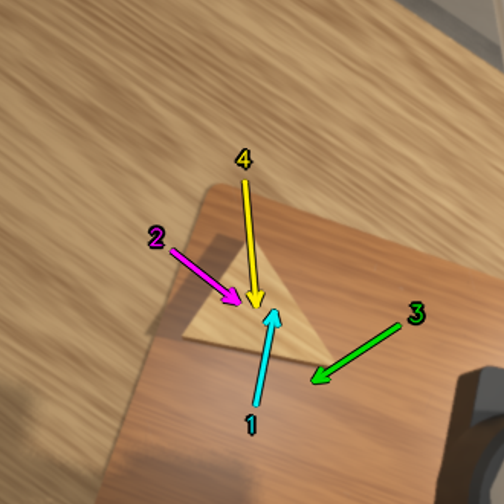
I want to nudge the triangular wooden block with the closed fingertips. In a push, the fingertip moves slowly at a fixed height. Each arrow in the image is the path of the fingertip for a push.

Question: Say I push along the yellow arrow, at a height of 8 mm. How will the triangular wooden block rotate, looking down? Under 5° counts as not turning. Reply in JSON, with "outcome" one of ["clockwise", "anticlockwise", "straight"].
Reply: {"outcome": "straight"}
